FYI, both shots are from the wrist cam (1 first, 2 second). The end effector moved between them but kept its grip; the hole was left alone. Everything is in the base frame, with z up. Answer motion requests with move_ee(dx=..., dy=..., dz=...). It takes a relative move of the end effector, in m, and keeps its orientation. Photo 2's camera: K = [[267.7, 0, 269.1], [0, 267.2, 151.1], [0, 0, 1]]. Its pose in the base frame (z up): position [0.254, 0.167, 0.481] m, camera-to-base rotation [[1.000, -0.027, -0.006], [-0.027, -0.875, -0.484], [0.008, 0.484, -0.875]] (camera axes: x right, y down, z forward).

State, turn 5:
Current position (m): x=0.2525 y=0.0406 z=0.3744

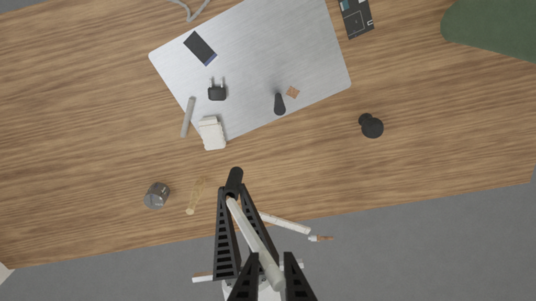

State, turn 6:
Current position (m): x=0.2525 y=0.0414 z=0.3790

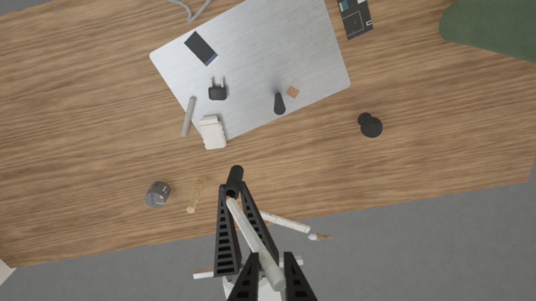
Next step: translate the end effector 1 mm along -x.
move_ee(dx=-0.0010, dy=0.0000, dz=0.0000)
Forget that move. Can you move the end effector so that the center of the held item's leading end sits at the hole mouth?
move_ee(dx=0.0023, dy=-0.0041, dz=-0.0071)
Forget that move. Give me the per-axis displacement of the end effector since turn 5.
x=0.0000 y=0.0008 z=0.0046
